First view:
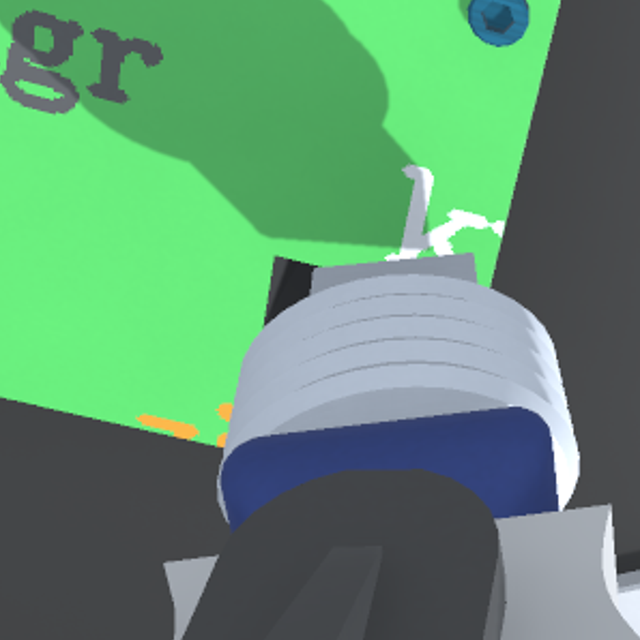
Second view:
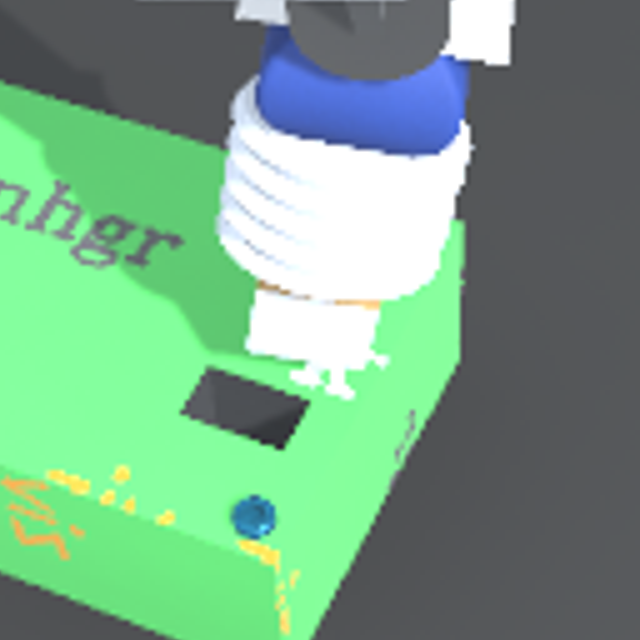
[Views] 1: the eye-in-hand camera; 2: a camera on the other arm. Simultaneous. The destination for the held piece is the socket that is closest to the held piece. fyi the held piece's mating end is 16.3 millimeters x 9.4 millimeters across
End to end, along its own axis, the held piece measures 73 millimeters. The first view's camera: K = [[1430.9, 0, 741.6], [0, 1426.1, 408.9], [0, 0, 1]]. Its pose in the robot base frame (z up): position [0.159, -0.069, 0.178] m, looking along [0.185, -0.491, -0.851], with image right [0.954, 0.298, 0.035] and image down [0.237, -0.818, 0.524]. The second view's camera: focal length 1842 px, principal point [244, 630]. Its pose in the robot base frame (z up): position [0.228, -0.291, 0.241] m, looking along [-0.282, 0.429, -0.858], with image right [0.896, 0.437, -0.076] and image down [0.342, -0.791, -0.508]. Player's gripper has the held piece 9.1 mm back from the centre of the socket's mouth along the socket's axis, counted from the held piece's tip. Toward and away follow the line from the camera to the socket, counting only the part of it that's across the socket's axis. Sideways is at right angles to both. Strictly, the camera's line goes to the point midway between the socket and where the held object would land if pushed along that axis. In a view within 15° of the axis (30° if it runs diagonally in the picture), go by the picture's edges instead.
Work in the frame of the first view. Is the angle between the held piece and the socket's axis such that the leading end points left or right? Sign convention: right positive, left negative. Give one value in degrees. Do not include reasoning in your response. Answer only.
-8

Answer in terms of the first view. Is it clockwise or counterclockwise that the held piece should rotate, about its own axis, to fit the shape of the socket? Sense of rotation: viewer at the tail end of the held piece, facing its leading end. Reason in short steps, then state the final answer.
Across its leading end, its midline runs from [325, 306] to [474, 291]
Matched to the socket, that would run from [325, 285] to [473, 312]
So it's rolled about 18° counterclockwise
So: Clockwise

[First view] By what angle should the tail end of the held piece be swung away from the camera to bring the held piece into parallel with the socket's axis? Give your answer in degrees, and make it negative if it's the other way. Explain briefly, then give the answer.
Leading end at [400, 298]
30 mm back along its center line: [402, 432]
If it were straight, that would be at [343, 454]
The difference has a component of 37.3 px towards the camera
At about 9.36 px/mm, that's 37.3 / 9.36 = 4.0 mm
Its tail end leans asin(4.0 / 30) = 8° that way, so its leading end points away from the camera
So: 8

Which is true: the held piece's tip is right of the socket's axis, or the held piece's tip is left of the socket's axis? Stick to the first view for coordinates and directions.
Right

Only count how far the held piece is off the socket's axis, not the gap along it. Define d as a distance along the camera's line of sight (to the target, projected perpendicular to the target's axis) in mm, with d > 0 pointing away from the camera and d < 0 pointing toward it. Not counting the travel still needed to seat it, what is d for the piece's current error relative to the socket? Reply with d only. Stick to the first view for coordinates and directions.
-9.3

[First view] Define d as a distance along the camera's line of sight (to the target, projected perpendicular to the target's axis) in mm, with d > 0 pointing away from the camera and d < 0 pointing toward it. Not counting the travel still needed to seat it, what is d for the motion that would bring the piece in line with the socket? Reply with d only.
9.3
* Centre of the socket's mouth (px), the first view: [343, 311]
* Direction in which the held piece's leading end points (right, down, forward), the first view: [-0.21, -0.46, 0.86]
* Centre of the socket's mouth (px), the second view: [245, 407]
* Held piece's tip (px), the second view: [308, 336]
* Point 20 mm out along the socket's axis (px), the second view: [233, 315]
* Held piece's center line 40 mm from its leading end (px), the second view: [354, 115]
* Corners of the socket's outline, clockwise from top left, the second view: [208, 364], [312, 400], [283, 451], [177, 414]
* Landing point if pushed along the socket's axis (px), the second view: [311, 378]
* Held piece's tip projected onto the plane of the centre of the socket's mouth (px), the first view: [414, 261]
